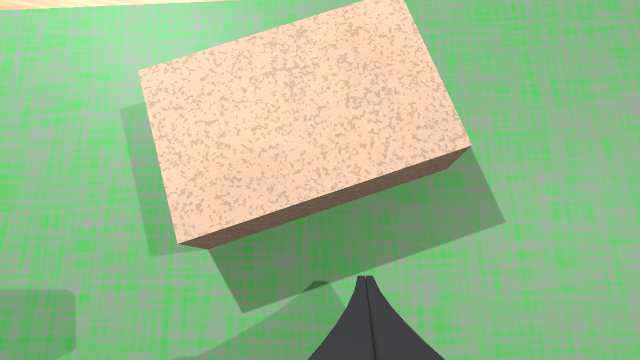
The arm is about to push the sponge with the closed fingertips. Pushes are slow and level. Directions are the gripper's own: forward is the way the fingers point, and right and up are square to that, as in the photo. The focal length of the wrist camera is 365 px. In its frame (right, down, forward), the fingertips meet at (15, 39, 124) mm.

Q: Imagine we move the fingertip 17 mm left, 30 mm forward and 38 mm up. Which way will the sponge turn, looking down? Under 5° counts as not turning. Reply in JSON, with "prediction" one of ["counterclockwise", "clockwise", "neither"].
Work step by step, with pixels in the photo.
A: The push goes from (364, 294) to (313, 159).
In the photo, it goes mostly up.
The center of mass is at (300, 122).
The push's line passes through the center of mass.
Pushing up, through the center of mass, slides it with almost no turn.
Answer: {"prediction": "neither"}

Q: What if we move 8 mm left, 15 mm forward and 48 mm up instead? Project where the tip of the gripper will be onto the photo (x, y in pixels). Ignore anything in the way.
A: (340, 147)

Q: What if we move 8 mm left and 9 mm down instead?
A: (341, 315)

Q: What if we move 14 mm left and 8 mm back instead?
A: (323, 311)
